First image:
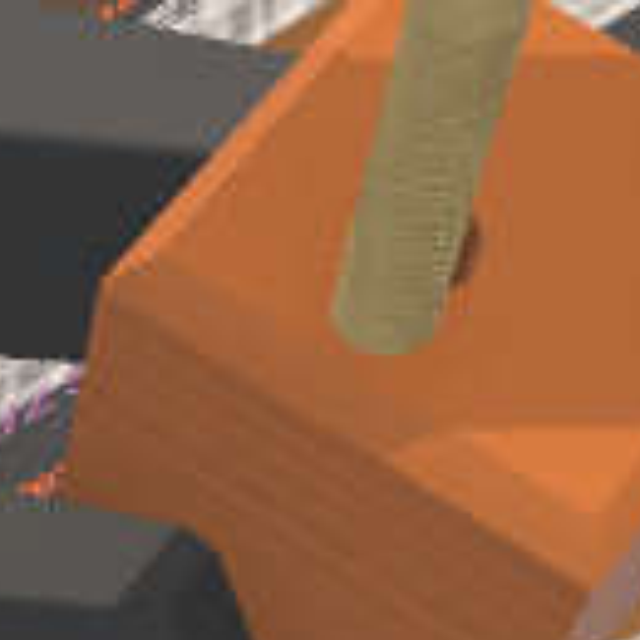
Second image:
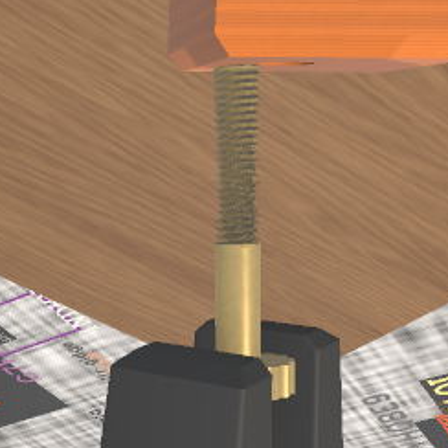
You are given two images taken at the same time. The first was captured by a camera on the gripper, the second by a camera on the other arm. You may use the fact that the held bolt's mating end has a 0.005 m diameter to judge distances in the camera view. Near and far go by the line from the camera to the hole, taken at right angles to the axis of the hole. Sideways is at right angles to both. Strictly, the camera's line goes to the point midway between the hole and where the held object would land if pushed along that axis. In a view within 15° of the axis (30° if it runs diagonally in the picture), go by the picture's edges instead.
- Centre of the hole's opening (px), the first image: (422, 242)
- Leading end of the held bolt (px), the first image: (383, 317)
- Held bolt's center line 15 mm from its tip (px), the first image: (454, 60)
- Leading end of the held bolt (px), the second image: (236, 67)
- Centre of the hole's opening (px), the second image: (285, 63)
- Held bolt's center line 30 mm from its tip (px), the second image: (238, 352)
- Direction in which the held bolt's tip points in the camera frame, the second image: [-0.04, -0.99, -0.16]
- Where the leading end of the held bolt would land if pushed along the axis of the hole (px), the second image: (236, 64)
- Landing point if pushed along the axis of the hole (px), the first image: (382, 321)

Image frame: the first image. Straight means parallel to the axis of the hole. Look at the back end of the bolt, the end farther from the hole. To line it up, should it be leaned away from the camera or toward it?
Toward it

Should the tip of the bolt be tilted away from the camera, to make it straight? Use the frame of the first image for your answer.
Yes

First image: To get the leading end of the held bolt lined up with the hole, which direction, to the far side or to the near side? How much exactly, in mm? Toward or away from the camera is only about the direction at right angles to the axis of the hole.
Far side, 4.9 mm

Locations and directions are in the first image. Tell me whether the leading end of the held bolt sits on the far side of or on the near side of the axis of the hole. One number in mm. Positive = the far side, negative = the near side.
-4.9

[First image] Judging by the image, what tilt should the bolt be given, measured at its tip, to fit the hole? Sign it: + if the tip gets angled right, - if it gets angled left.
-3°

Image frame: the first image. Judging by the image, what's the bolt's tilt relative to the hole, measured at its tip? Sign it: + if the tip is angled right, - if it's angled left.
3°
